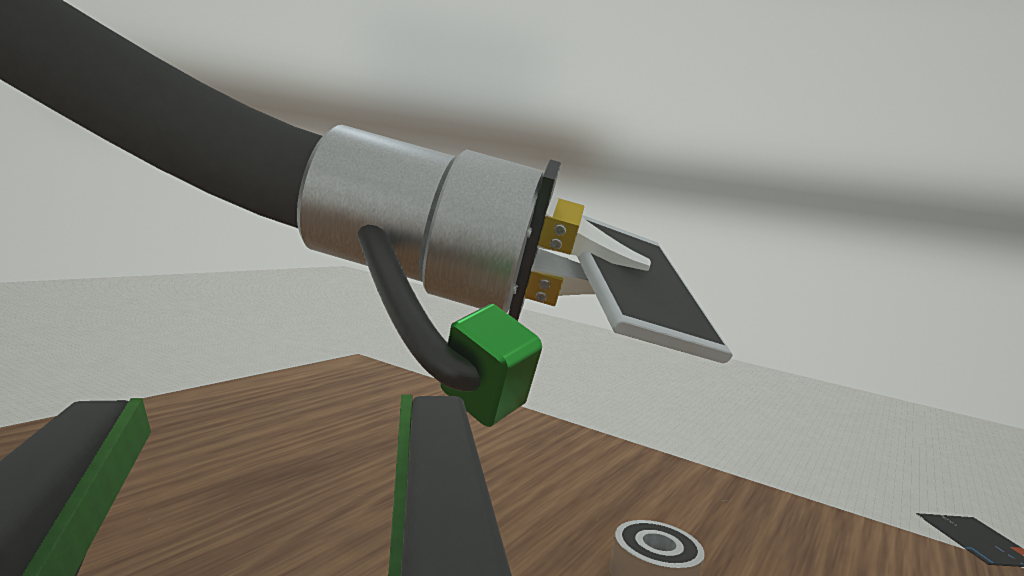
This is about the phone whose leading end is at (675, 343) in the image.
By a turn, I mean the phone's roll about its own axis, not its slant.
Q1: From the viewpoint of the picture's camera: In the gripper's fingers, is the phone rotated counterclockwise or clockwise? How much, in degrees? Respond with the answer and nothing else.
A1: Clockwise, 16°
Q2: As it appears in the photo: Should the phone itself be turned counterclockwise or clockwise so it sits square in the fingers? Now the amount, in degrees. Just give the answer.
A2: Counterclockwise, 16°
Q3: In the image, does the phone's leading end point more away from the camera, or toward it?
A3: Toward
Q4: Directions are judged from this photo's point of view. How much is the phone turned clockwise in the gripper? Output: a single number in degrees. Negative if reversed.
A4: 16
